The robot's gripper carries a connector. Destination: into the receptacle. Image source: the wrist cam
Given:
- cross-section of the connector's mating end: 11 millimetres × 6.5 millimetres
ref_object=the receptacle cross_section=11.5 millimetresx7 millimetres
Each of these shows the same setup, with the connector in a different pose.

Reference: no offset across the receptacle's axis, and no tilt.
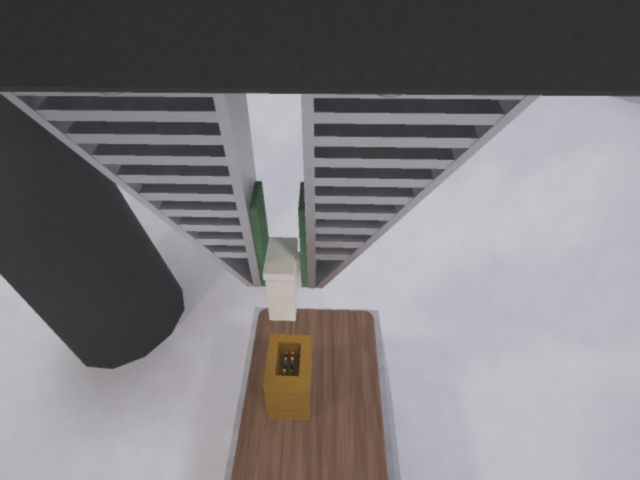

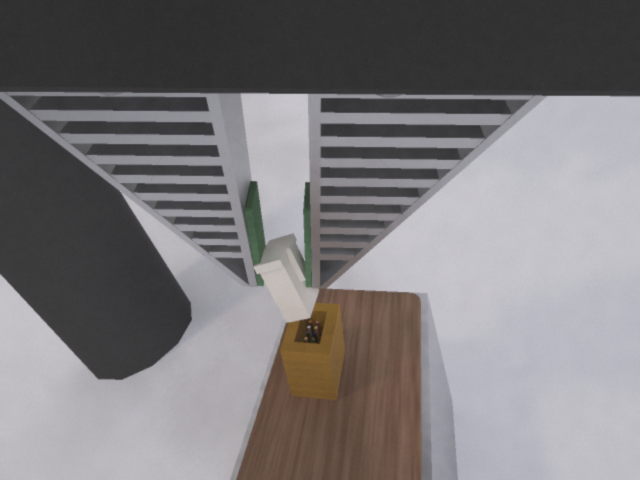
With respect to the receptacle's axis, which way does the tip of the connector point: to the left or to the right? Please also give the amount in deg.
14 deg right

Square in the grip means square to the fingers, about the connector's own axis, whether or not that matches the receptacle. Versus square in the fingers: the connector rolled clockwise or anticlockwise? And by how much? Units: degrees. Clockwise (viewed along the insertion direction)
11 deg clockwise

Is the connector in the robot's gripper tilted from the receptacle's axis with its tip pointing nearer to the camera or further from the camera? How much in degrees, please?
14 deg nearer

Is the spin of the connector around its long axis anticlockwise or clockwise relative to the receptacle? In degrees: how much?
1 deg anticlockwise

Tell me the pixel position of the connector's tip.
(303, 306)

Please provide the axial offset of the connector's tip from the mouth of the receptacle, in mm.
9.7

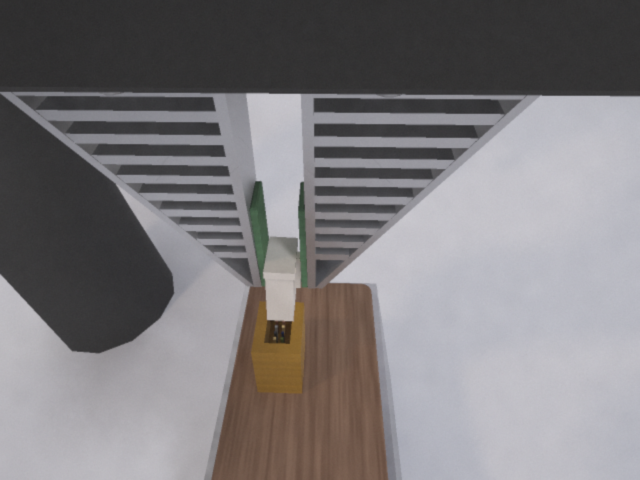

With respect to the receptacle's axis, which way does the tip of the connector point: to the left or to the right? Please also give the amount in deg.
2 deg left

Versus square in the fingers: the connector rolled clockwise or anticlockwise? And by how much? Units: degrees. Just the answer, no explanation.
0 deg

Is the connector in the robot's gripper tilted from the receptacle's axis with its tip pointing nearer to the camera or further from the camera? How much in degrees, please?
1 deg nearer

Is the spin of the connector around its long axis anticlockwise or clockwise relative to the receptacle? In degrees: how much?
0 deg

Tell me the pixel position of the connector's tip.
(282, 304)

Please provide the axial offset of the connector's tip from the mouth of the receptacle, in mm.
10.1

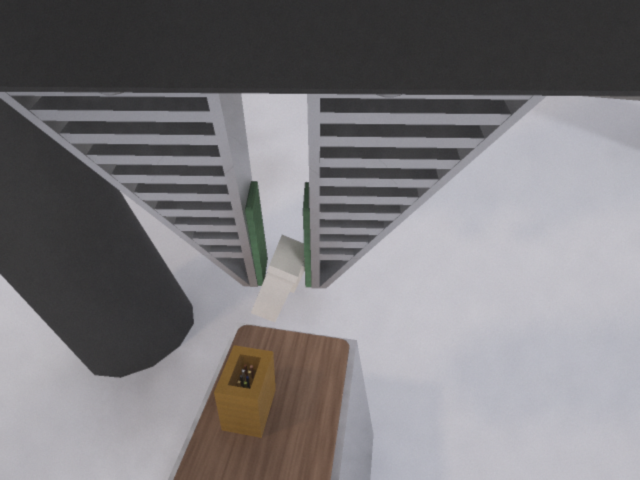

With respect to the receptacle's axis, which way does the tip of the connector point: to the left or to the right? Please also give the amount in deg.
19 deg left

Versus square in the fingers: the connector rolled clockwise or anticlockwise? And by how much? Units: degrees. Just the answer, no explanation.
8 deg clockwise

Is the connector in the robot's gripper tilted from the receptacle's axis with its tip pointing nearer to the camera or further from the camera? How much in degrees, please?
6 deg further

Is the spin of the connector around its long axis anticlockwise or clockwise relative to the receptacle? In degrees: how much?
0 deg

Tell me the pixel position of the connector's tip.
(268, 303)

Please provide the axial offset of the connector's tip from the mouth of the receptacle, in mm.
29.9

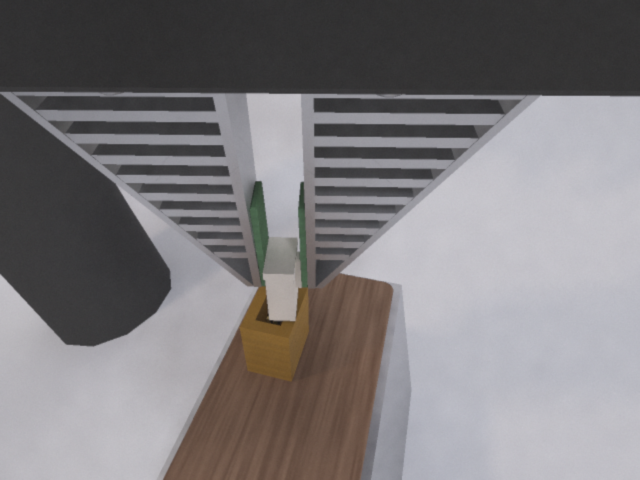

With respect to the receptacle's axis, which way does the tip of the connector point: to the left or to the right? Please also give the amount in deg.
0 deg

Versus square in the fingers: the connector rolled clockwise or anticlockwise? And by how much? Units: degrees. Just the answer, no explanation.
0 deg

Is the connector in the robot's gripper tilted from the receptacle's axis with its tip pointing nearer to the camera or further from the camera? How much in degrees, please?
0 deg

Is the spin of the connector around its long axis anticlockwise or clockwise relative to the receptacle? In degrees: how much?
13 deg anticlockwise

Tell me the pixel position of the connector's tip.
(284, 304)

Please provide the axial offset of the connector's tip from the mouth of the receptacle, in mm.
1.6

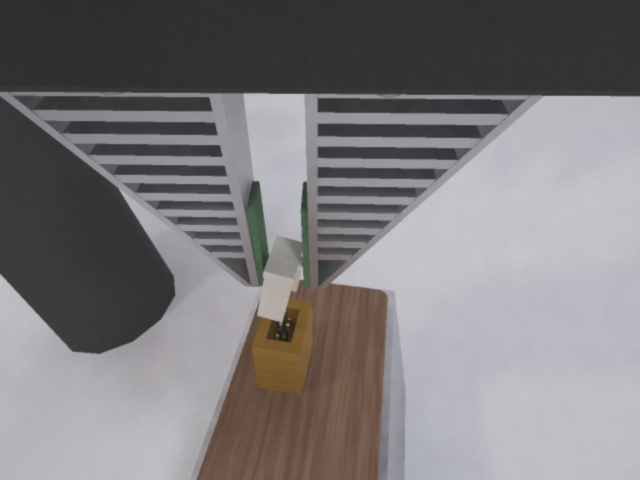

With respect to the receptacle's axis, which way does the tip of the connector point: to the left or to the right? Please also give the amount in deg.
11 deg left

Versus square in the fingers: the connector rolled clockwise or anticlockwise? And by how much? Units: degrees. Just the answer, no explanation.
8 deg clockwise

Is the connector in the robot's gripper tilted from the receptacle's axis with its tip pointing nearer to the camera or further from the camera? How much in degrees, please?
3 deg further

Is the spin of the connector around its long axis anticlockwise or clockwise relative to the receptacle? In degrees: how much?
0 deg

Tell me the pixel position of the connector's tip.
(274, 303)

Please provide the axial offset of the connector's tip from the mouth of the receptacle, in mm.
8.9

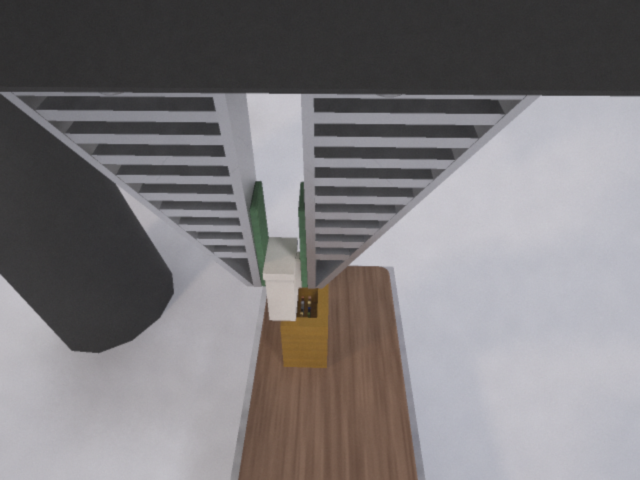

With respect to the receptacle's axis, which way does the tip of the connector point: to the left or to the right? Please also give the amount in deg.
0 deg

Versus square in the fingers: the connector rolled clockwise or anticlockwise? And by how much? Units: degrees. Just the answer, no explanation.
0 deg

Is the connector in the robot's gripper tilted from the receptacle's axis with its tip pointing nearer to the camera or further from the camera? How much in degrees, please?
0 deg

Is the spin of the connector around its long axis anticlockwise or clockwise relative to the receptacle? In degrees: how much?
0 deg

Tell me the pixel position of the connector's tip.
(284, 304)

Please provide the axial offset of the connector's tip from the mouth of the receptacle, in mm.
8.5

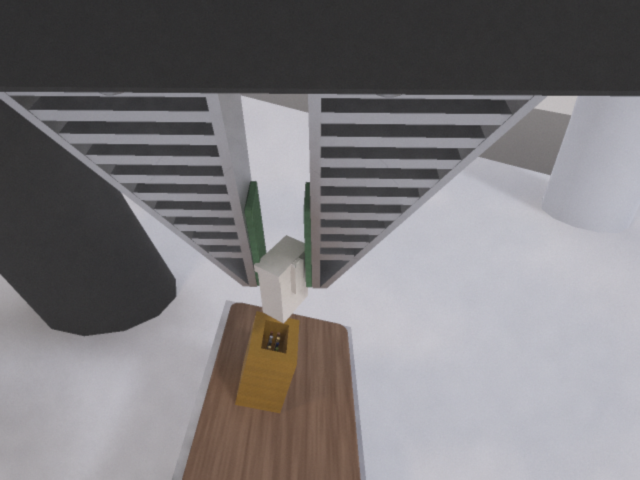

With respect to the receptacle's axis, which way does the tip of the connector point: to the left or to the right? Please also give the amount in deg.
13 deg right

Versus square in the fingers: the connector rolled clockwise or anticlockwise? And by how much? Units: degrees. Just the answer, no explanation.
31 deg clockwise

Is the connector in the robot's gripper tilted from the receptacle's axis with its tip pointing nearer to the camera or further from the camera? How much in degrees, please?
13 deg further

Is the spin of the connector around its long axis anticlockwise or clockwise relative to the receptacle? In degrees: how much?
31 deg clockwise

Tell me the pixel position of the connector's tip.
(286, 304)

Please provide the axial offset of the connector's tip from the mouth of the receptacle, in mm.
13.0
